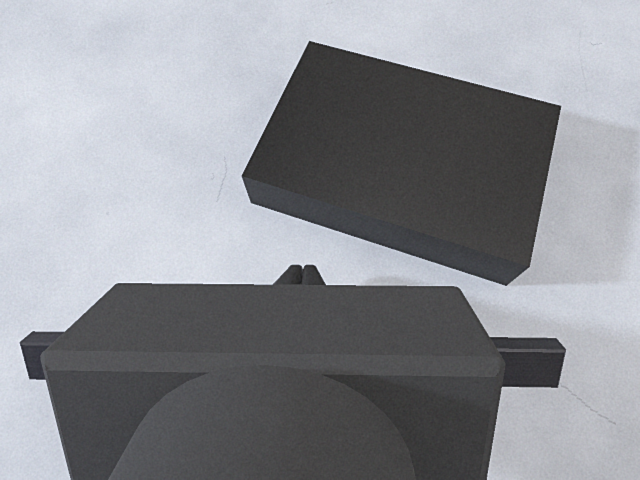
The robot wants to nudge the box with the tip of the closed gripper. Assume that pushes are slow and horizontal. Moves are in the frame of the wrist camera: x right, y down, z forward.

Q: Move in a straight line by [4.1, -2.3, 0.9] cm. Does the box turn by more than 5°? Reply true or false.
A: true

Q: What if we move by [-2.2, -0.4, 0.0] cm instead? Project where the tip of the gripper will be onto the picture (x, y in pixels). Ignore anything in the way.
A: [240, 262]

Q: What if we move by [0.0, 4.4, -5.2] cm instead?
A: [294, 473]

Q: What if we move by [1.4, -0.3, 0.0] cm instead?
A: [341, 263]
